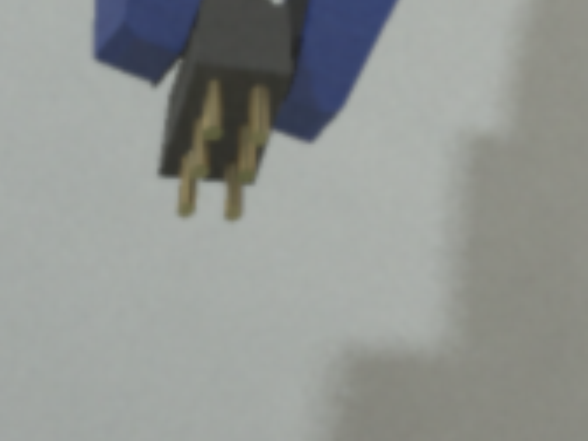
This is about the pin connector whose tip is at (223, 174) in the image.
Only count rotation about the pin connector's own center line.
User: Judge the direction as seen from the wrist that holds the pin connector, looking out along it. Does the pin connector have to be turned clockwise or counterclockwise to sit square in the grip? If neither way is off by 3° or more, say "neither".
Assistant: Counterclockwise

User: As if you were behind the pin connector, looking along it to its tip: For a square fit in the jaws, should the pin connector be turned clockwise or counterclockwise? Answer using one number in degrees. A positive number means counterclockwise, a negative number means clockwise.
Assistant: 16.3

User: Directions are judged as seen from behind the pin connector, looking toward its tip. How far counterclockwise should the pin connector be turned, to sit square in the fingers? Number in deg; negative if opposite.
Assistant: 16.3
